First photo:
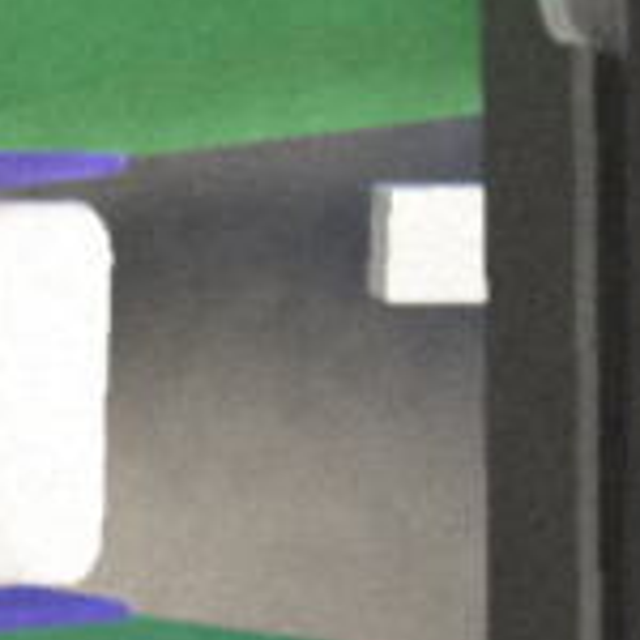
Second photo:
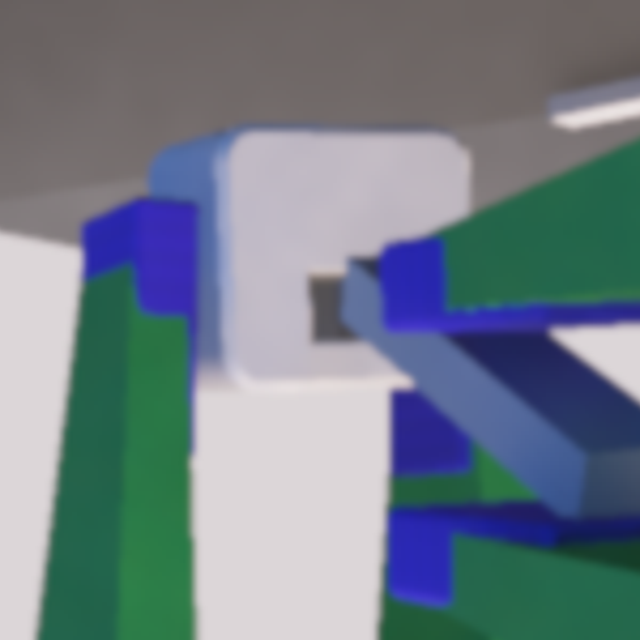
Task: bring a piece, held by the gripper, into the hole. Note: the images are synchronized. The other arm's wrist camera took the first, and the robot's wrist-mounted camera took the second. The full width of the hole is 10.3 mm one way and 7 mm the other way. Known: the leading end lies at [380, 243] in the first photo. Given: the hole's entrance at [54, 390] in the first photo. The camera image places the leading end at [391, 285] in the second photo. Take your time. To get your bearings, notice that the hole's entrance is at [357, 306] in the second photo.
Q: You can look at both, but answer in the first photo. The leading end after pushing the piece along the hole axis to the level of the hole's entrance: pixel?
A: [53, 242]
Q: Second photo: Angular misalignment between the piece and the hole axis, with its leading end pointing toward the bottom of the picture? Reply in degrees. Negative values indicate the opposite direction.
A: -22
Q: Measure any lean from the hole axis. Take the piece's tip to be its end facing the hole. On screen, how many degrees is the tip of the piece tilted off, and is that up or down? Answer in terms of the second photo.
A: 22°, up
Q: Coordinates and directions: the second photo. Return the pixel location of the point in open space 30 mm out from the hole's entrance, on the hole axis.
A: [502, 293]
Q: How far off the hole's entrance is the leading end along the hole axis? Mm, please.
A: 30.7 mm
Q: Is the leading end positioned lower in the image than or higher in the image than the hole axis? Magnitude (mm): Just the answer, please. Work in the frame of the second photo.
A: Higher, 1.7 mm
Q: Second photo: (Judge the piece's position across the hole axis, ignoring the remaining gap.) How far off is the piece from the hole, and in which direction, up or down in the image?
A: 1.7 mm up
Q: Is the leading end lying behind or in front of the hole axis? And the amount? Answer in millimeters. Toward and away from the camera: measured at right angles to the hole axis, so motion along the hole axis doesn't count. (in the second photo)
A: In front, 11.3 mm
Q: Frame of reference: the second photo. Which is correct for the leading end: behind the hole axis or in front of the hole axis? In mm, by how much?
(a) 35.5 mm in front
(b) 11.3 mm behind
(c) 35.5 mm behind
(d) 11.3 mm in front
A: d
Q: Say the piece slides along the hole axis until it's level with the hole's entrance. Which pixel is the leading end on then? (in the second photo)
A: [254, 299]
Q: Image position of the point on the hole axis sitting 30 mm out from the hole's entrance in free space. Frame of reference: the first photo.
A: [373, 381]
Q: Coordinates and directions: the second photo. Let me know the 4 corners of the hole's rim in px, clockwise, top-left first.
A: [310, 272], [401, 271], [403, 339], [313, 342]
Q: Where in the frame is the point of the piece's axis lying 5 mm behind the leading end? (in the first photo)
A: [441, 243]
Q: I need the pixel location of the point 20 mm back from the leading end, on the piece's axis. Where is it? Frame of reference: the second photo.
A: [495, 370]
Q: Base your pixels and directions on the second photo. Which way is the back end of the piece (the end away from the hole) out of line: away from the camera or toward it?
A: Toward it
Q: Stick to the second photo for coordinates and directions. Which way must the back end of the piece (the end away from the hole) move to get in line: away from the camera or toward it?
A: Away from the camera
